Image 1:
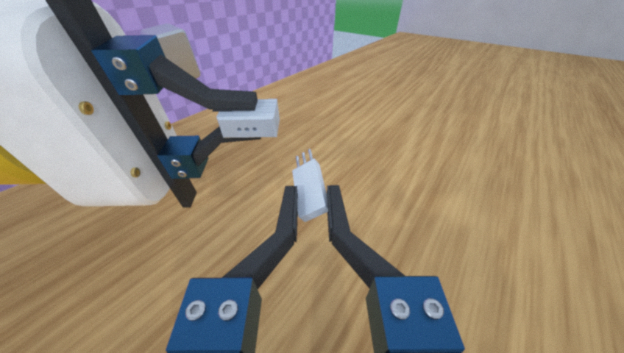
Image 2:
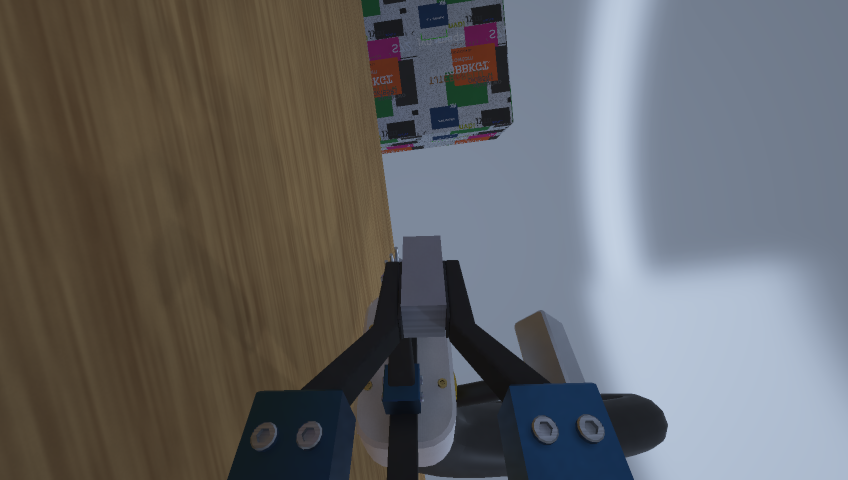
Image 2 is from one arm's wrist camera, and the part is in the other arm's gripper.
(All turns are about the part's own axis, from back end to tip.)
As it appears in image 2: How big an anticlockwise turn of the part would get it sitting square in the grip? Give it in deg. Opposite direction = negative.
29
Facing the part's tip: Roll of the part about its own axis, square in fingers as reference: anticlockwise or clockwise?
clockwise
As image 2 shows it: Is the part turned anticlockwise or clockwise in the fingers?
clockwise
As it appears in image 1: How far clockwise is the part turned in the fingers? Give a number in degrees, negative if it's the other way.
-29
